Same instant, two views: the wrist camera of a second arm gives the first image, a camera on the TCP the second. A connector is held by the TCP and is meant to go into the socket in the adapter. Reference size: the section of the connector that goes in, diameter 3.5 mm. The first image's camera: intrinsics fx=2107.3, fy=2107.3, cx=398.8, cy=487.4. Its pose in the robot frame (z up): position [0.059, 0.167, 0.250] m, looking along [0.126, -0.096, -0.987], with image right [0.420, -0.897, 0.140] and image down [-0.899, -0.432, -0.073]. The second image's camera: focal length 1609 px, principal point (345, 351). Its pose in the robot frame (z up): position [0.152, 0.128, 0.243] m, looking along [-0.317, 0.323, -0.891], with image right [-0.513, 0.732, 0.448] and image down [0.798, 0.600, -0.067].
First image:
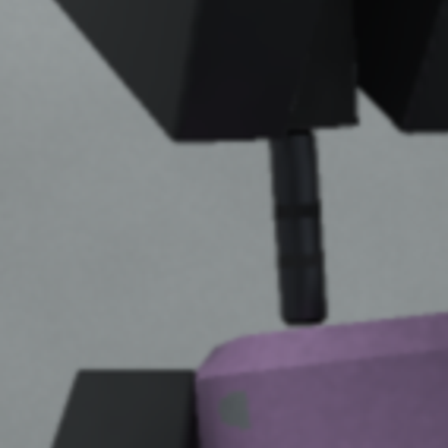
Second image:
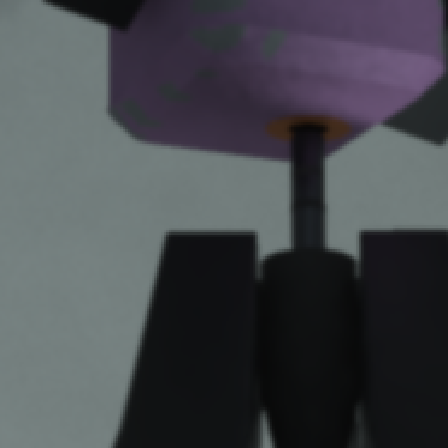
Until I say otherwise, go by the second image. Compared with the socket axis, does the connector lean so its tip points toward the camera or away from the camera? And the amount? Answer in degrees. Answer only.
away, 6 degrees
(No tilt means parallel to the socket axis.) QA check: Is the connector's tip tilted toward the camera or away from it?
The tip is tilted 6° away from the camera.
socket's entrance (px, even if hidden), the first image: (303, 333)
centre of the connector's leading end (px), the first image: (304, 325)
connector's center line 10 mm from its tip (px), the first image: (295, 186)
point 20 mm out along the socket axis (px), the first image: (270, 57)
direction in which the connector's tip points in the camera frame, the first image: [0.06, 0.99, 0.14]
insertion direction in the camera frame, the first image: [0.12, 0.99, 0.05]
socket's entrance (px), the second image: (308, 128)
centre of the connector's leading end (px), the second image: (307, 133)
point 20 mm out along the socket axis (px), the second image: (310, 322)
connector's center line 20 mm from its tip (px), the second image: (309, 322)
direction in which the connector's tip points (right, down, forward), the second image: [-0.02, -0.96, 0.29]
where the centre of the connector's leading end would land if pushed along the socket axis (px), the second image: (307, 128)
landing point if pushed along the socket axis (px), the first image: (305, 333)
